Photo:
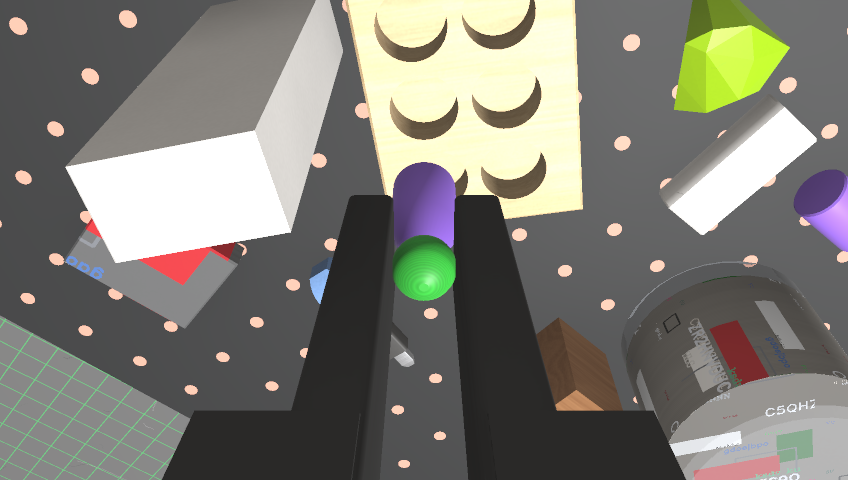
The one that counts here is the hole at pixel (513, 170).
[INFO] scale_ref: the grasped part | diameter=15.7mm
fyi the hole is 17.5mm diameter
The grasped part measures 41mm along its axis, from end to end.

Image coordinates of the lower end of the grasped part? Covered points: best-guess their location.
[424, 188]

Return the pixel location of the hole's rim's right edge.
[546, 166]

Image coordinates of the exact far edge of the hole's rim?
[515, 198]

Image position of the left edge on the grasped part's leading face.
[395, 192]

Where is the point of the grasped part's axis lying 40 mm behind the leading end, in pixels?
[423, 283]

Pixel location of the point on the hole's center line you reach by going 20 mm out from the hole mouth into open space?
[522, 208]

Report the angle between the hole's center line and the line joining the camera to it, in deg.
28°

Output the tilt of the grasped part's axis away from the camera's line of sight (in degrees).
29°

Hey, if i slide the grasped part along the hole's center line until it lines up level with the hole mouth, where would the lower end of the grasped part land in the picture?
[424, 167]

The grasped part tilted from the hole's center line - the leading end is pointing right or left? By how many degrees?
0°

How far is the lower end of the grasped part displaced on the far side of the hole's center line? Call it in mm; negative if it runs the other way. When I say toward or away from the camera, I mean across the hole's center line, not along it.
-4.0

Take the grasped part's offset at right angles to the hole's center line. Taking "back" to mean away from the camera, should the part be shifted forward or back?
back

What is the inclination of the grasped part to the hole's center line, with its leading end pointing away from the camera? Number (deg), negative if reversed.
-1

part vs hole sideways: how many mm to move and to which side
23.5 mm, right

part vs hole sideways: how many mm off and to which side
23.5 mm, left

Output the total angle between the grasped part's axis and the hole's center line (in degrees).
1°
